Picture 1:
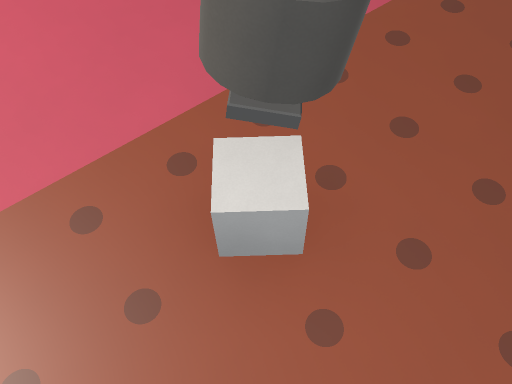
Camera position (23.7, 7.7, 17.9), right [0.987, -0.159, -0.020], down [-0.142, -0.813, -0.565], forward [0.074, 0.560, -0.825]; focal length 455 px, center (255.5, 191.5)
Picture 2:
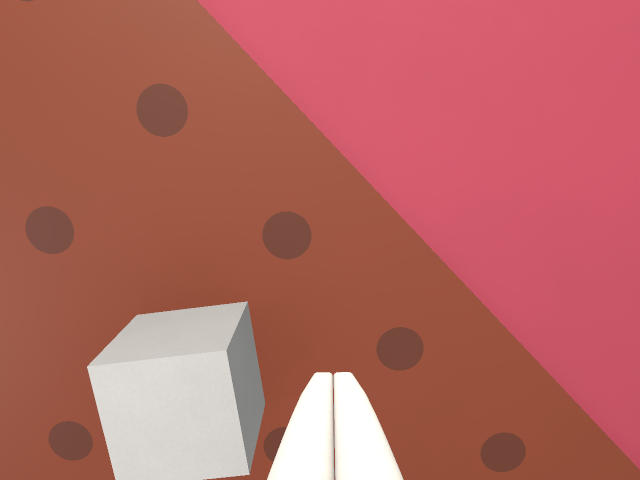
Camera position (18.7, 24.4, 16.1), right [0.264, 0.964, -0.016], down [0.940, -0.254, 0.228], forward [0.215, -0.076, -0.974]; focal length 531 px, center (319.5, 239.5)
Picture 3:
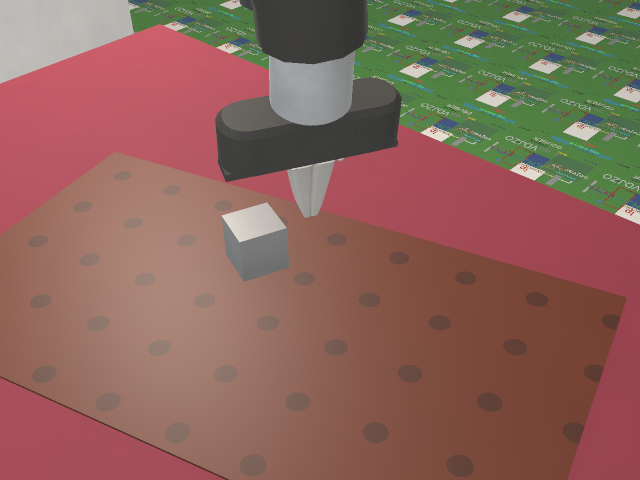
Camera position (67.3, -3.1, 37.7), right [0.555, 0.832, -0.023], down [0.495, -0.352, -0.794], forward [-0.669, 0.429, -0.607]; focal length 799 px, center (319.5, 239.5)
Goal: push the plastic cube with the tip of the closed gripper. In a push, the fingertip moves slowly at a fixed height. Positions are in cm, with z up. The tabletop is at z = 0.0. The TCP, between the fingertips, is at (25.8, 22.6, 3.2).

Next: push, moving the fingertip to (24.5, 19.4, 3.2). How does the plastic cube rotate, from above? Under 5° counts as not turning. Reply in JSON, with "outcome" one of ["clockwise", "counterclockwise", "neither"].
{"outcome": "counterclockwise"}

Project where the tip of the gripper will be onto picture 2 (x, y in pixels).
(203, 380)

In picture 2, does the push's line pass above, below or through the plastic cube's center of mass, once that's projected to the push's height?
Above it

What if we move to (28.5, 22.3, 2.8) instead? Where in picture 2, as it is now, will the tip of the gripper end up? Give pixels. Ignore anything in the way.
(349, 473)

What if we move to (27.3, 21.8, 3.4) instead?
(317, 454)

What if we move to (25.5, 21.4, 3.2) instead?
(286, 397)

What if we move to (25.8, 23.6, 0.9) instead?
(364, 348)

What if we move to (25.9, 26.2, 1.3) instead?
(451, 338)

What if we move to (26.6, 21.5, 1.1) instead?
(303, 390)
